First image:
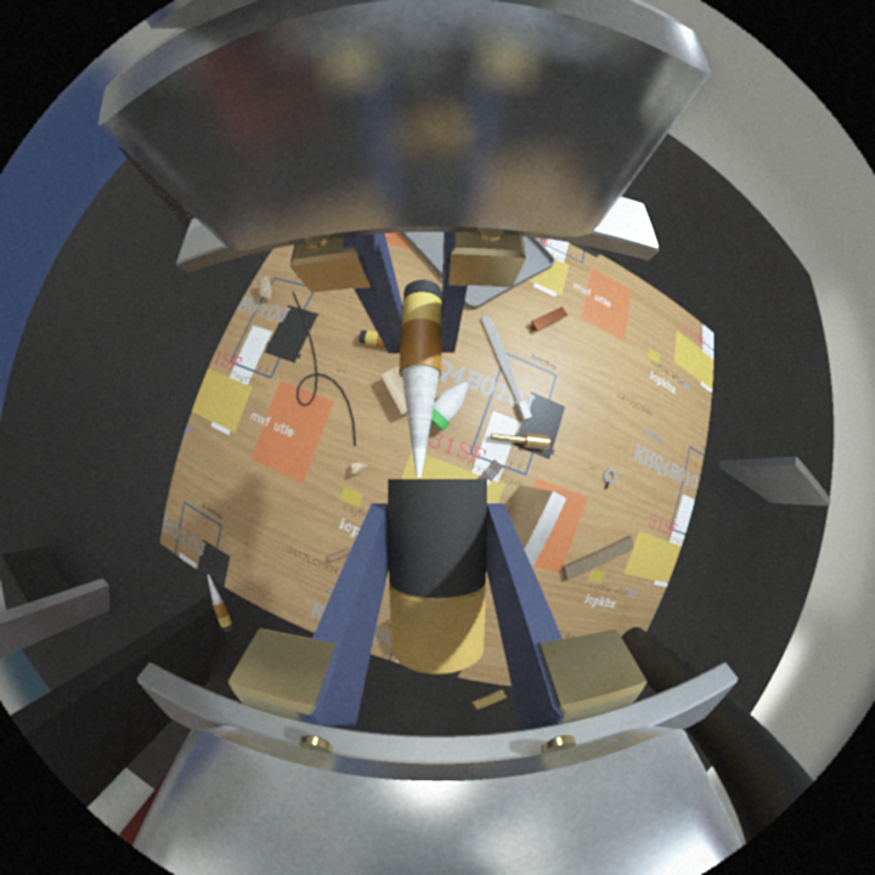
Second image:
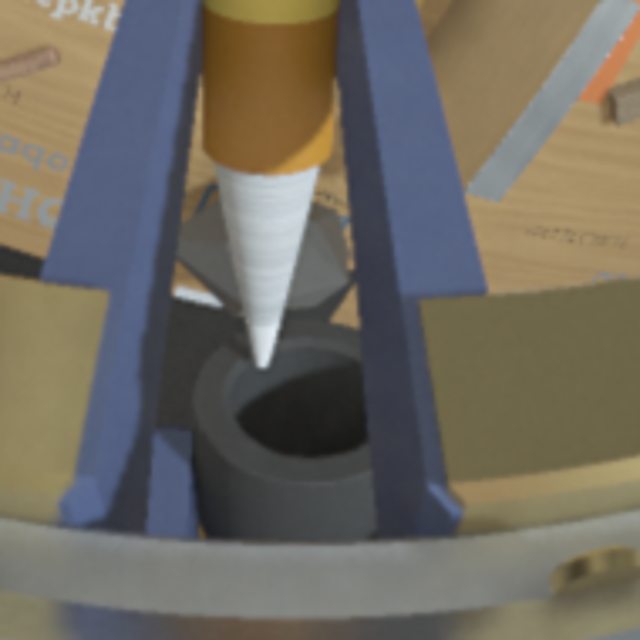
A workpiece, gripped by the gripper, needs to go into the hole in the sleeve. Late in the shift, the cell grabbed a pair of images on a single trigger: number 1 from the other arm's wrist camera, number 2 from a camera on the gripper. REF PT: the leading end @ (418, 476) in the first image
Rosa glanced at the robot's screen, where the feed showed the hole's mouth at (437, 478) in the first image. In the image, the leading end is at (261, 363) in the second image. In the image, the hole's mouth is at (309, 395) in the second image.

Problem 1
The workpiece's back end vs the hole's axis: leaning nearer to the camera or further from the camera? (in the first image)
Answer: further
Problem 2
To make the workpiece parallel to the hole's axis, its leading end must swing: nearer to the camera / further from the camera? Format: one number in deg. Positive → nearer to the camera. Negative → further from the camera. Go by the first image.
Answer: -6.2
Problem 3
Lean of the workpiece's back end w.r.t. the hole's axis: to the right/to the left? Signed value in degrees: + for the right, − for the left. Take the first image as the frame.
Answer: +0.3
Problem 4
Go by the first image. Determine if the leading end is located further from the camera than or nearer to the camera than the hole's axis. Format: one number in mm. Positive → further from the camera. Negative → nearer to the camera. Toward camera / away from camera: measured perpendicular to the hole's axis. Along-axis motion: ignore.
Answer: +6.3
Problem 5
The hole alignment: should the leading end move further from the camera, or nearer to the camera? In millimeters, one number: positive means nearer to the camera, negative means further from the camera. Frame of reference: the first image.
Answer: +6.3
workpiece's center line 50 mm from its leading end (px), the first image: (420, 355)
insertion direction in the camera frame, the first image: [0.00, 0.99, -0.13]
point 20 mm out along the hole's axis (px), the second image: (314, 310)
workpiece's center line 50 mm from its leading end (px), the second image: (268, 89)
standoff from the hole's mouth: 0.7 mm
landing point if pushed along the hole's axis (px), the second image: (261, 366)
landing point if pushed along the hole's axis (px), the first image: (418, 478)
